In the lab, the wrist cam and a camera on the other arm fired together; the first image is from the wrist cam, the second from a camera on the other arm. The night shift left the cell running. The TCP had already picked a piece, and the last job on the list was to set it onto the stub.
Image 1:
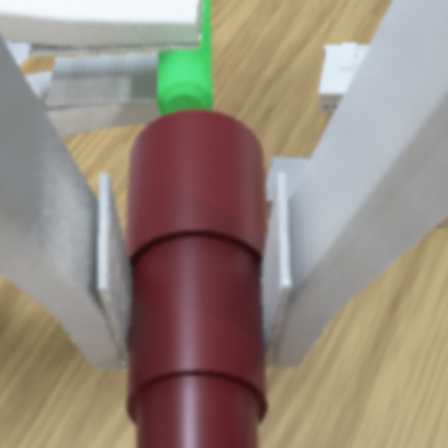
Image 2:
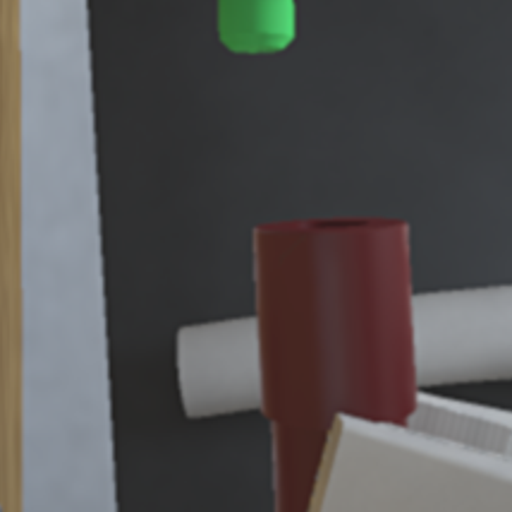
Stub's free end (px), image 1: [185, 110]
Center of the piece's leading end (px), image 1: [197, 164]
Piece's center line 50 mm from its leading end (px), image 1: [197, 433]
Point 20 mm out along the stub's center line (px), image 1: [185, 189]
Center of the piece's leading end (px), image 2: [329, 224]
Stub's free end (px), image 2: [256, 49]
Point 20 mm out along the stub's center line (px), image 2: [259, 193]
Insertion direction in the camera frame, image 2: [-0.02, -0.99, 0.10]
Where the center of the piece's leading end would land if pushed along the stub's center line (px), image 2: [324, 50]
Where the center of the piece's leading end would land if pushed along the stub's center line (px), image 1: [196, 62]
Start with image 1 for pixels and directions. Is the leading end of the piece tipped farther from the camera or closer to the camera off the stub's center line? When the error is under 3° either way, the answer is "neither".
neither
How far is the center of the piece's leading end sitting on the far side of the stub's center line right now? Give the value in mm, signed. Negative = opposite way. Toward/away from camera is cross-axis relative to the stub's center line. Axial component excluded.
-10.2
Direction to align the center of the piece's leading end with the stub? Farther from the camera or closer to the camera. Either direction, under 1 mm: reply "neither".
Farther
